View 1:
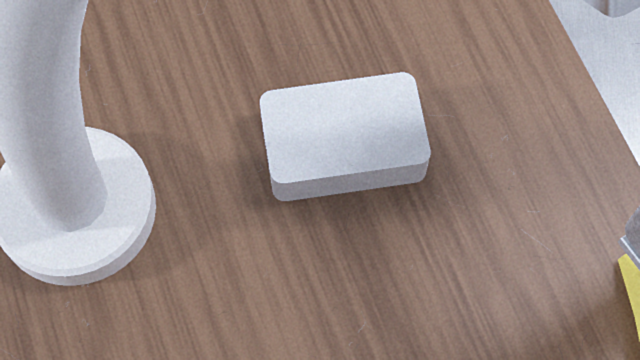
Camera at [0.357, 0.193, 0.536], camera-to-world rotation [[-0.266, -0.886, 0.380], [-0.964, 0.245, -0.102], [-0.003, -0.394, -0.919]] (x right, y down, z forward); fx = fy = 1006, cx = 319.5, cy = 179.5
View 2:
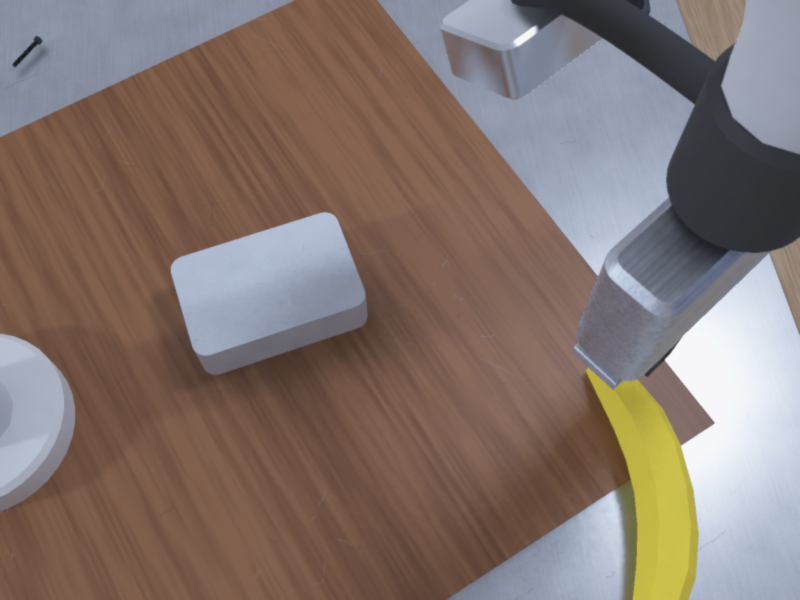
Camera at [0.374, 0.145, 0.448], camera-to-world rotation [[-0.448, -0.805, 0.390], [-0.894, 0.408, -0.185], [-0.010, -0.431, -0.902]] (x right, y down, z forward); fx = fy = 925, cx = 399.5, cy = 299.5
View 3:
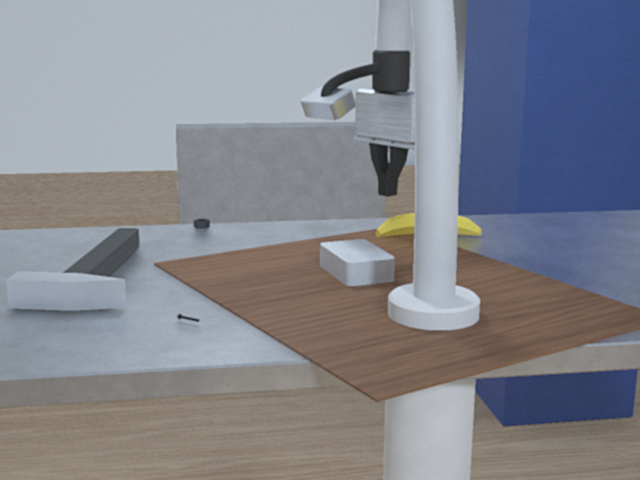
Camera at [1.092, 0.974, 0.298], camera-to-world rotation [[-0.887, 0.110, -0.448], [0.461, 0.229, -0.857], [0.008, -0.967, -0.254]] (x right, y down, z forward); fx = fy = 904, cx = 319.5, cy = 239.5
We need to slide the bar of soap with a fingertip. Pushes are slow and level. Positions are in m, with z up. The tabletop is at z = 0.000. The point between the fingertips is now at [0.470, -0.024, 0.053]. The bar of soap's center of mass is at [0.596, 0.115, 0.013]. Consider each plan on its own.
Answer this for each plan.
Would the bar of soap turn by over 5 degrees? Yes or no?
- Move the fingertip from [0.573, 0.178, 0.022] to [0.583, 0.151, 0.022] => No
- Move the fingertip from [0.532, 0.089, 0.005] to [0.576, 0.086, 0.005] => Yes
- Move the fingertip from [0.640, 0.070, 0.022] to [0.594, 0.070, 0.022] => Yes
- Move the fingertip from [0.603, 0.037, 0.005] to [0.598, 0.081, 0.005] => No
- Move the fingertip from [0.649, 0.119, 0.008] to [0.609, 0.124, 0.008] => Yes
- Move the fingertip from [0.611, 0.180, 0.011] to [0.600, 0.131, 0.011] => No
